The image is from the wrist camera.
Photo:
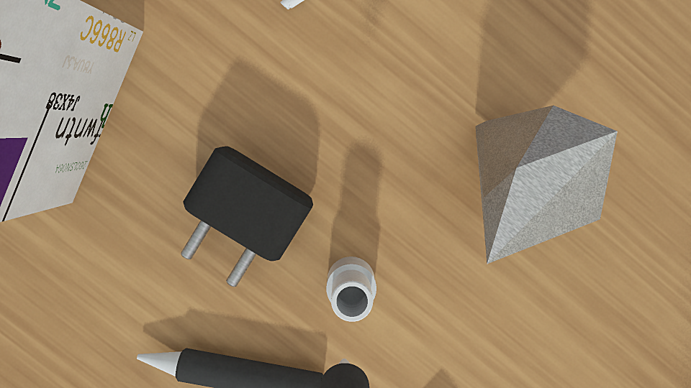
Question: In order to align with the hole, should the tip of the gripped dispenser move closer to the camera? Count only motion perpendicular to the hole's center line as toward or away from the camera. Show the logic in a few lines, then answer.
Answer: Tip at (344, 361), hole at (352, 301)
Gap along the axis ≈ 34.5 mm
Pushed straight in, it lands at (344, 323)
Its miss has a component of 21.4 px farther from the camera
Scale that way ≈ 2.93 px/mm
Offset = 21.4 / 2.93 = 7.3 mm
Answer: yes
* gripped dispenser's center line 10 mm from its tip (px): (344, 375)
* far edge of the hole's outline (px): (352, 316)
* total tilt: 0°
